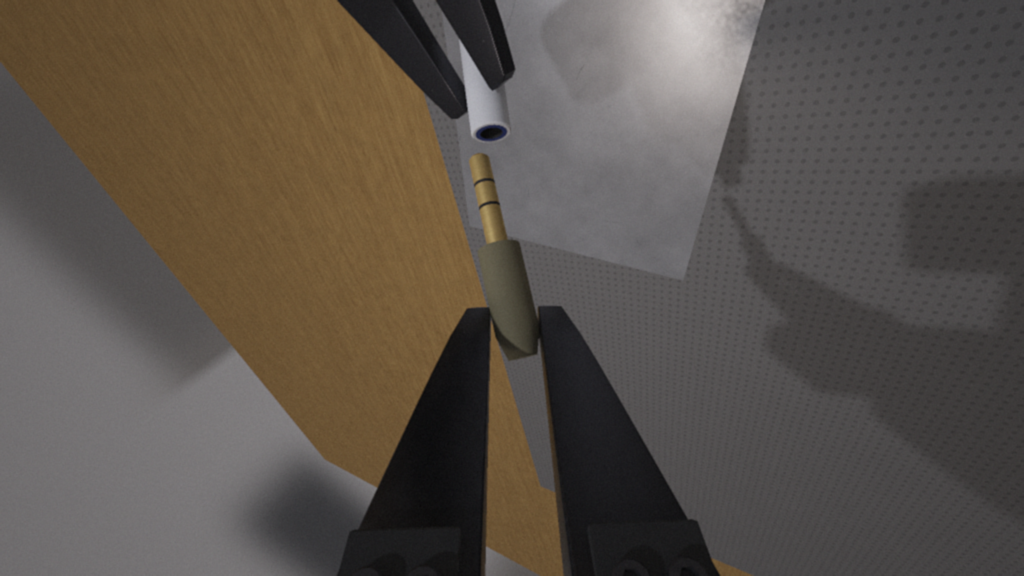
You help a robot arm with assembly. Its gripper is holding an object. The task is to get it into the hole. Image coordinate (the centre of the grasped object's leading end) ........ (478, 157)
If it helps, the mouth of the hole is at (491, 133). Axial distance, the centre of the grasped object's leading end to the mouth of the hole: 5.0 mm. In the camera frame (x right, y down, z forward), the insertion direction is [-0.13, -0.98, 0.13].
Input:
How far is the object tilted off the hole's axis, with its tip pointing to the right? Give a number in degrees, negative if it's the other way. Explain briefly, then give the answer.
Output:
Tip at (478, 157)
50 mm back along its center line: (513, 314)
If it were straight, that would be at (499, 318)
The difference has a component of 14.2 px to the right
At about 3.5 px/mm, that's 14.2 / 3.5 = 4.1 mm
Its rear end leans asin(4.1 / 50) = 5° that way, so its tip points to the left
=> -5
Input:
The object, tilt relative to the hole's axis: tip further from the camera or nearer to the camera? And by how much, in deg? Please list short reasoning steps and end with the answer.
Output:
If it were straight, the object would be seen about 65° from end-on
It's seen about 59° from end-on
Its rear end leans 65 - 59 = 6° nearer to the camera, so its tip points further from the camera
=> 6° further
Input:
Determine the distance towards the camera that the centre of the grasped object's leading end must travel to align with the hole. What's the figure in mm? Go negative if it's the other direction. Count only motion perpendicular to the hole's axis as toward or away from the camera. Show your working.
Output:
Tip at (478, 157), hole at (491, 133)
Gap along the axis ≈ 5.0 mm
Pushed straight in, it lands at (476, 141)
Its miss has a component of 6.6 px further from the camera
Scale that way ≈ 1.63 px/mm
Offset = 6.6 / 1.63 = 4.0 mm
=> 4.0
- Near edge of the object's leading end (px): (477, 153)
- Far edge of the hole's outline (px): (491, 138)
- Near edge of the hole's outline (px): (490, 127)
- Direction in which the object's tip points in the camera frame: [-0.21, -0.95, 0.22]
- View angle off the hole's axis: 62°
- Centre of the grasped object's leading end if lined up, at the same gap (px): (493, 148)
